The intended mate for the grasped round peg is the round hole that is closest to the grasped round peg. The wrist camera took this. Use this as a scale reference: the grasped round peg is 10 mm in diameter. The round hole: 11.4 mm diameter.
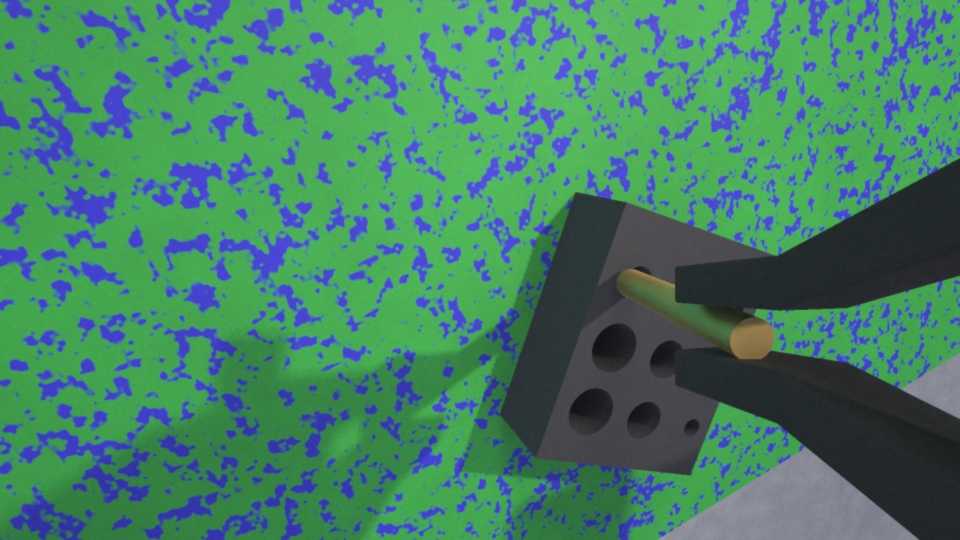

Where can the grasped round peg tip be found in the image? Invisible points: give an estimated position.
x=630, y=282
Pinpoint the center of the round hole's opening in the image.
x=638, y=282
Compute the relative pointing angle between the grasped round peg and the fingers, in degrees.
19
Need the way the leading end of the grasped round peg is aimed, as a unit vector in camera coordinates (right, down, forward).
[-0.06, -0.14, 0.99]
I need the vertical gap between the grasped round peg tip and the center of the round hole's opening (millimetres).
3.7
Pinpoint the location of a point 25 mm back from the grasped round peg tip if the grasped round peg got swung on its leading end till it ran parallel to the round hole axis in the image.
x=679, y=303
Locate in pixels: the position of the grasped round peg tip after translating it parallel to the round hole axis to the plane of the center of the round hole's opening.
x=623, y=280
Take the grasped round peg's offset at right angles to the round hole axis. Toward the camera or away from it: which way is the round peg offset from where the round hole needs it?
Toward
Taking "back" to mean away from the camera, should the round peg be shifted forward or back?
back
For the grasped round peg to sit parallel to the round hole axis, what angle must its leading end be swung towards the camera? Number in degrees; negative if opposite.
17
